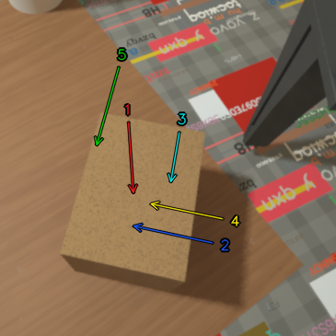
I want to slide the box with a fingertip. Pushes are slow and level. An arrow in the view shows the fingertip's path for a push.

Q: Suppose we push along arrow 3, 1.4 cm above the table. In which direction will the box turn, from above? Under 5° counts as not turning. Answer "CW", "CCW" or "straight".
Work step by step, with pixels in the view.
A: The push goes from (179, 132) to (170, 181).
In the view, it goes mostly down.
The center of mass is at (136, 205). Projected to the push's height, it's at (135, 213).
The push's line passes right of the center of mass.
Pushing down, right of the center of mass, turns it clockwise.
Answer: CW
